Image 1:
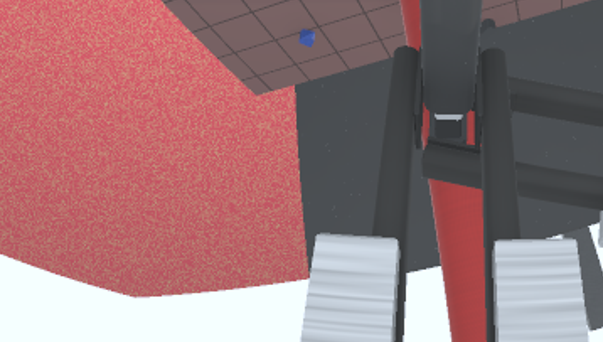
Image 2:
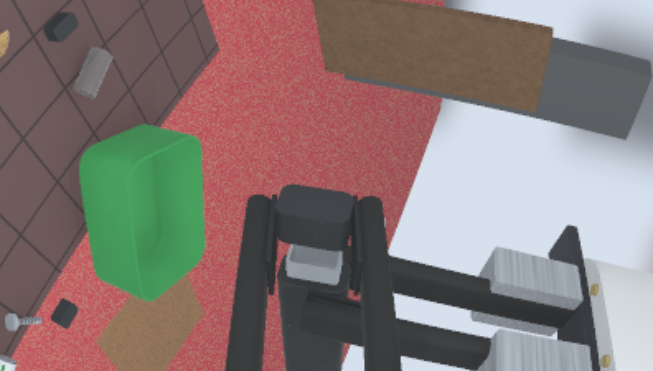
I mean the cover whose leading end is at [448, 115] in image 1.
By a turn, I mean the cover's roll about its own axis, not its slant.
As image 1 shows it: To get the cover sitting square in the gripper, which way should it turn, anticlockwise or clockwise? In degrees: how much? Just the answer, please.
12° clockwise

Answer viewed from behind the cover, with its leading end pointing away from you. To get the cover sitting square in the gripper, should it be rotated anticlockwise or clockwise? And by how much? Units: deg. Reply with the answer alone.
12° anticlockwise

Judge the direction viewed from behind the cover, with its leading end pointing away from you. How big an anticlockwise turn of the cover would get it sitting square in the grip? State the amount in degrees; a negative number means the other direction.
12

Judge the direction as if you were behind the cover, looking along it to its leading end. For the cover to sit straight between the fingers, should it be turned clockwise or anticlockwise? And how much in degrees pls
12° anticlockwise
